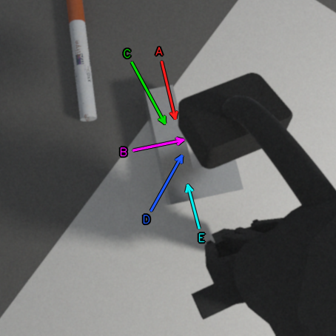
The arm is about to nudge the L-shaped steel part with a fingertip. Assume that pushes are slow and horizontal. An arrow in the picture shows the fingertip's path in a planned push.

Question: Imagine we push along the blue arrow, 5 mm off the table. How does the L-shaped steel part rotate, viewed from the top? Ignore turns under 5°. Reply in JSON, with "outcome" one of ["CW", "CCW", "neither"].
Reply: {"outcome": "CCW"}
